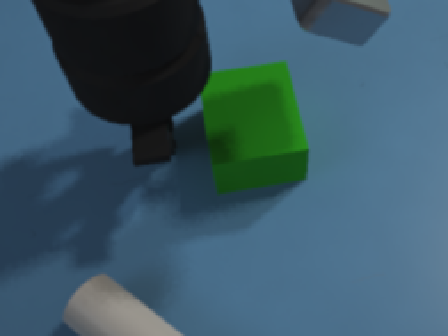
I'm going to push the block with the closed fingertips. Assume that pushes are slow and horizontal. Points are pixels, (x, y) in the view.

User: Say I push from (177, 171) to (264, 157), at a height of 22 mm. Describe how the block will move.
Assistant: It slides, and turns counterclockwise by about 25° (seen from above).
